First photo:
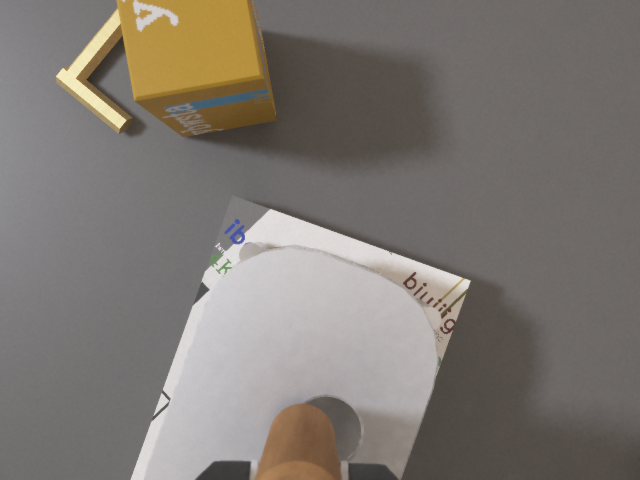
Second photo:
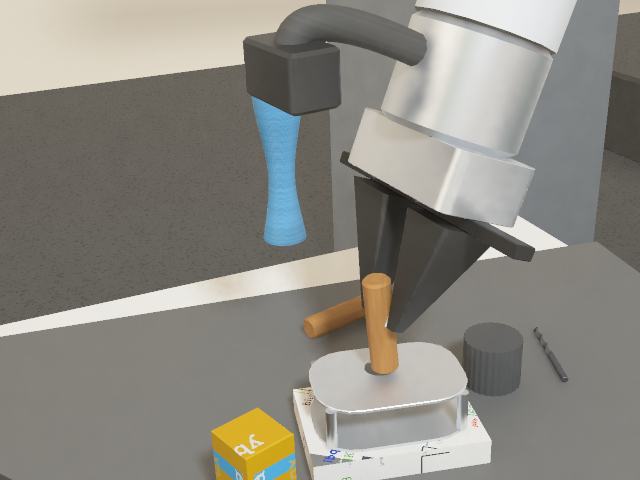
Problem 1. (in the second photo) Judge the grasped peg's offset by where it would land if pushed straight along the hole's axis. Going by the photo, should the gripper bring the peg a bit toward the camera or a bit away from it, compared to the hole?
A bit away from the camera, 4.2 mm.
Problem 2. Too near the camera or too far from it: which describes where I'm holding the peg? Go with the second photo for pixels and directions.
Too near the camera.
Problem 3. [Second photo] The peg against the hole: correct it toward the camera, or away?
away
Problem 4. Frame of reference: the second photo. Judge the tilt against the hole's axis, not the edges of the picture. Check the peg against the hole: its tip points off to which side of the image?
Right
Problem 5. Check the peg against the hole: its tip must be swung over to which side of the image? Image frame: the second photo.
Left
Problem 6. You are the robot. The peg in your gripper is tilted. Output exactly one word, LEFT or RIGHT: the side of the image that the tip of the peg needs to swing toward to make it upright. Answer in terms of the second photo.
LEFT
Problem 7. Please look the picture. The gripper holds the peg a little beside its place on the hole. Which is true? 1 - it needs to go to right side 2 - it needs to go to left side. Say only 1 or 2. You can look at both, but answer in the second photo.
2
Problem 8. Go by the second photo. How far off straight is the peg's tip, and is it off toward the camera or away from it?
3°, away from the camera
